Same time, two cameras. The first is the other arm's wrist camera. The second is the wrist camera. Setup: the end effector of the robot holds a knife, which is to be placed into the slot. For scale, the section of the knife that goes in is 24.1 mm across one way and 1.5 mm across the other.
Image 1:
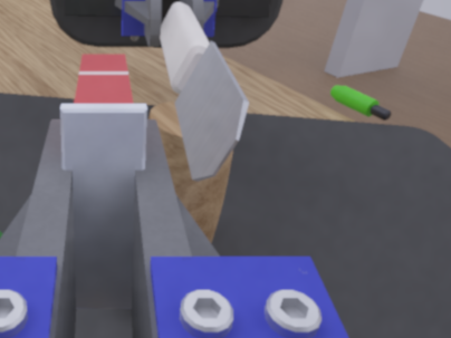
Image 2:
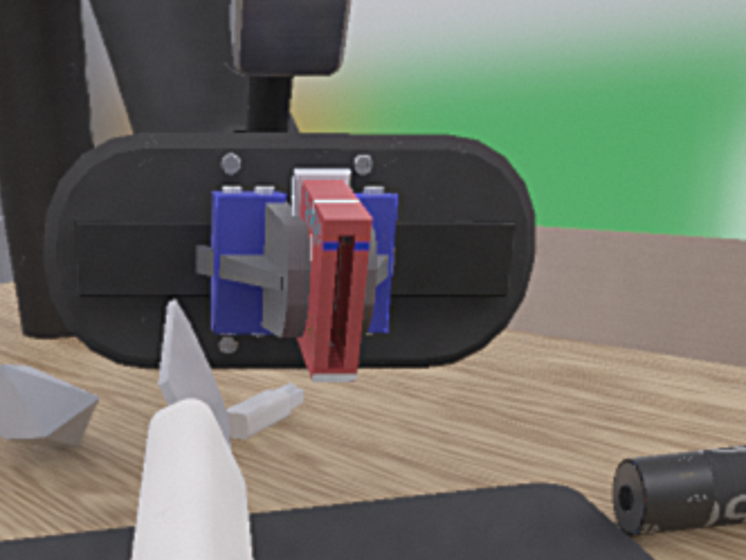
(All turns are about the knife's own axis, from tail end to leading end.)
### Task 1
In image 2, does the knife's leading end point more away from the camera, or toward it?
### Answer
Away

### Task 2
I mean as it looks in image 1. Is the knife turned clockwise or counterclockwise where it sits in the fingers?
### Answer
Clockwise

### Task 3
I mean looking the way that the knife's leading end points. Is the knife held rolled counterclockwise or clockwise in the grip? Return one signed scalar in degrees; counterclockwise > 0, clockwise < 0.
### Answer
25
